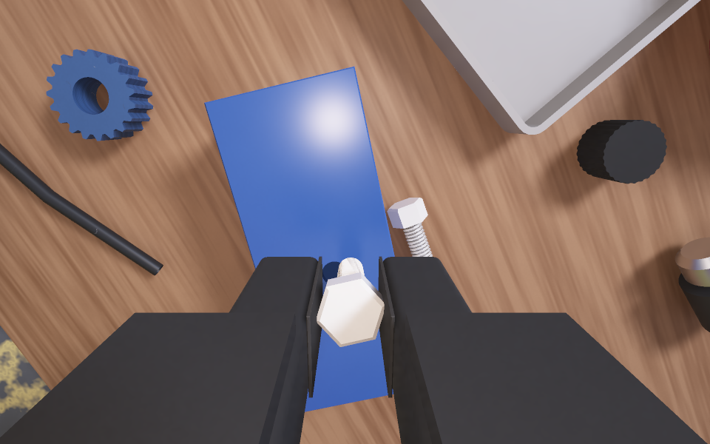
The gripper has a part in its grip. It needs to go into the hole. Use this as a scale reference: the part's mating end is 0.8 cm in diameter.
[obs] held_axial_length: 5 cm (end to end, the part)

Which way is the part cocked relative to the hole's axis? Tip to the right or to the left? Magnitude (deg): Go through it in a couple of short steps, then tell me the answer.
Tip at [350, 269]
30 mm back along its center line: [350, 291]
If it were straight, that would be at [351, 313]
The difference has a component of 1.7 px to the left
At about 4.07 px/mm, that's 1.7 / 4.07 = 0.4 mm
Its rear end leans asin(0.4 / 30) = 1° that way, so its tip points to the right
=> 1° right

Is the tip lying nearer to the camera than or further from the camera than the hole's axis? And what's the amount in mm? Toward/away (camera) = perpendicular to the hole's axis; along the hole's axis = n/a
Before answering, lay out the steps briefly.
Tip at [350, 269], hole at [334, 273]
Gap along the axis ≈ 5.1 mm
Pushed straight in, it lands at [350, 263]
Its miss has a component of 10.2 px nearer to the camera
Scale that way ≈ 2.83 px/mm
Offset = 10.2 / 2.83 = 3.6 mm
=> 3.6 mm nearer

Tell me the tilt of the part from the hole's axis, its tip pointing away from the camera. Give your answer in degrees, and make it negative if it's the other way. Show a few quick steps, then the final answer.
If it were straight, the part would be seen about 21° from end-on
It's seen about 10° from end-on
Its rear end leans 21 - 10 = 11° nearer to the camera, so its tip points further from the camera
=> 11
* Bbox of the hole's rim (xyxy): [322, 261, 347, 285]
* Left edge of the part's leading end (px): [338, 268]
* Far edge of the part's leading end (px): [350, 281]
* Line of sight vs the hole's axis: 22°
